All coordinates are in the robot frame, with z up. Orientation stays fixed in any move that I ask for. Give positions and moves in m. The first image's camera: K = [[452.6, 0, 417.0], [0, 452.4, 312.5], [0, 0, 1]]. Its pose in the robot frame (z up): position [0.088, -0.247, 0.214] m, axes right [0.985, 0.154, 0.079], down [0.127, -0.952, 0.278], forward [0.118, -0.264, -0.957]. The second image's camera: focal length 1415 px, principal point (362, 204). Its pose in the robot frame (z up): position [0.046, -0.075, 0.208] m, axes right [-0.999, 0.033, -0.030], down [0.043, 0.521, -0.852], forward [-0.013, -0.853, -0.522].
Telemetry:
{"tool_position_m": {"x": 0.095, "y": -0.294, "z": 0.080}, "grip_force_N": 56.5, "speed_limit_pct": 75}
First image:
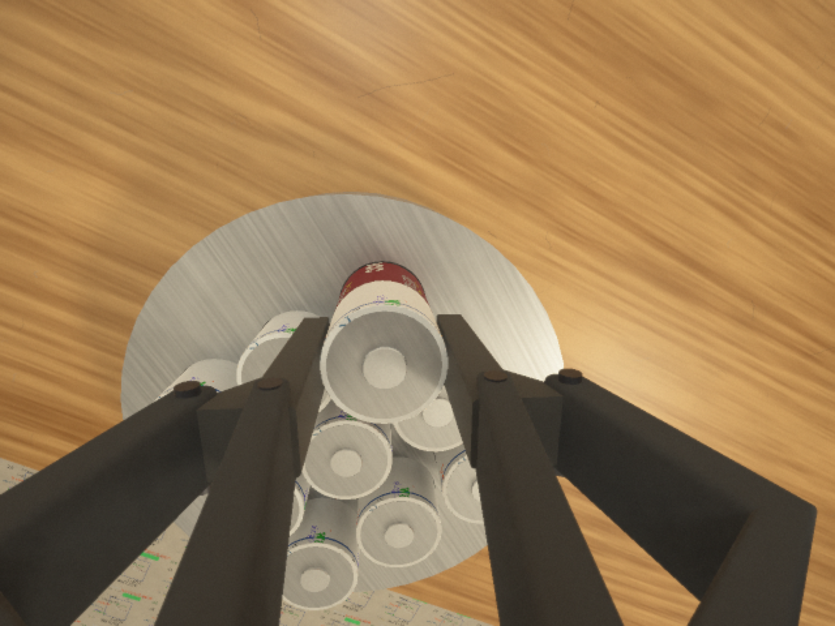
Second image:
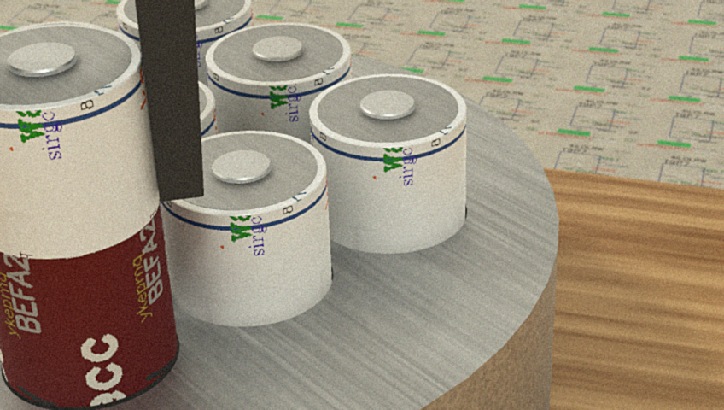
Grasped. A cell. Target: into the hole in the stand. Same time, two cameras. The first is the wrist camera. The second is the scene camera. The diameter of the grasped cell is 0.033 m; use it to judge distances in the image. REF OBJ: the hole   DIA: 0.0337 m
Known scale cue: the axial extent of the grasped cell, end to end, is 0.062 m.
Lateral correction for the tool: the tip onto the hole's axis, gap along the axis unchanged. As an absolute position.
{"x": 0.095, "y": -0.294, "z": 0.080}

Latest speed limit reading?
75%
